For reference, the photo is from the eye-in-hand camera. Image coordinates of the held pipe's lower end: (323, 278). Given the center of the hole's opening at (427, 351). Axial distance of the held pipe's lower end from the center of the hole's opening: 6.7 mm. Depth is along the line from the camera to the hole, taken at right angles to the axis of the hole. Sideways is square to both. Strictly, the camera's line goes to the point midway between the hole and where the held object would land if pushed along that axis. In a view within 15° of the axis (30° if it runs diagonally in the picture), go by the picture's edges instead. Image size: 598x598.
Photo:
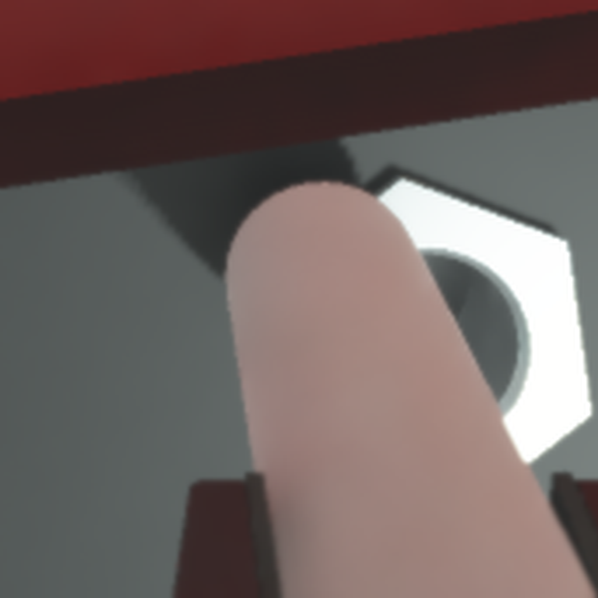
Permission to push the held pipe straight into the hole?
Not yet. Shift the held pipe 7.0 mm to the right and 15.5 mm further from the camera. Then guide it straight in.
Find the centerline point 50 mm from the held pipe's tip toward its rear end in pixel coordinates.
(408, 541)
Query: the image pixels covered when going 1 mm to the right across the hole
8.8
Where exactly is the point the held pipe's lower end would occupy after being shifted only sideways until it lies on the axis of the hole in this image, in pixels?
(441, 378)
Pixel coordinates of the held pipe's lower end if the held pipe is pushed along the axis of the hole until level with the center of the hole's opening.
(314, 255)
